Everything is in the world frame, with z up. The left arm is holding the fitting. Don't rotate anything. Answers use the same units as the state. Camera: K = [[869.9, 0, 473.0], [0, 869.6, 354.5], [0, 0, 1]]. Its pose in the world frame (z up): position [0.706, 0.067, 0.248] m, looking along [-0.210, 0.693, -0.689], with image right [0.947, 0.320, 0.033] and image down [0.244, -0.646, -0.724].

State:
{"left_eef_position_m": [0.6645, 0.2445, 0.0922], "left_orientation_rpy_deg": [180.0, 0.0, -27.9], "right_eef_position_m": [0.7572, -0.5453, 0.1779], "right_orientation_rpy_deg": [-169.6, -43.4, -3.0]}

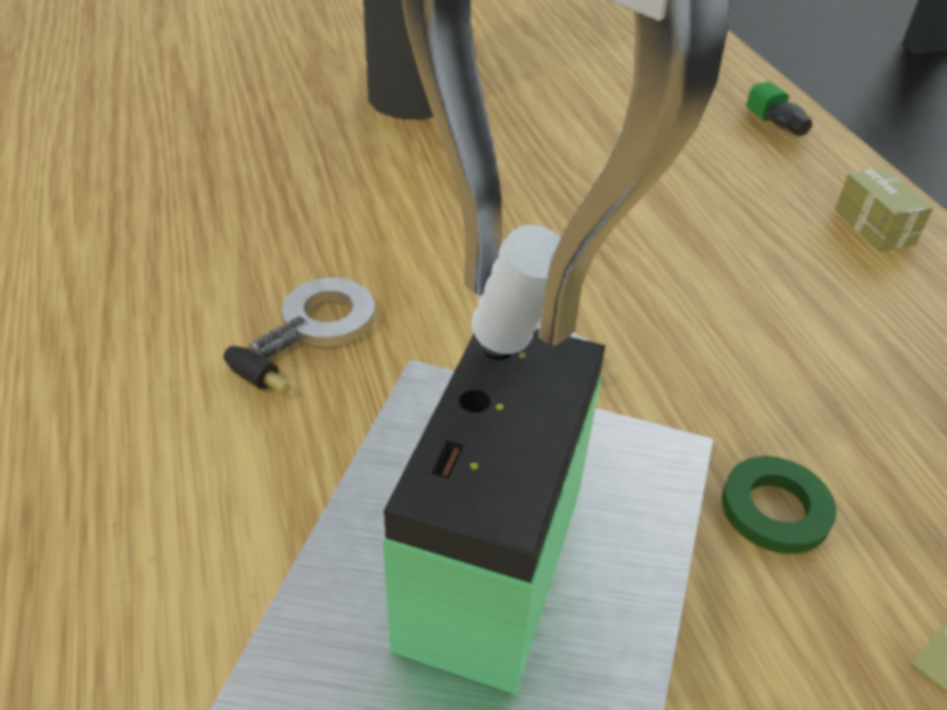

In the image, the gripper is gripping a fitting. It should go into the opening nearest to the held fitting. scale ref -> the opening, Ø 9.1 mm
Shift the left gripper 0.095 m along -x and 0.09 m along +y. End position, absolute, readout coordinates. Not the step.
[0.5695, 0.3345, 0.0922]
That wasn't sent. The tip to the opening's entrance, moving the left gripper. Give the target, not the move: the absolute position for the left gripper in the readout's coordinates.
[0.6661, 0.2442, 0.0908]
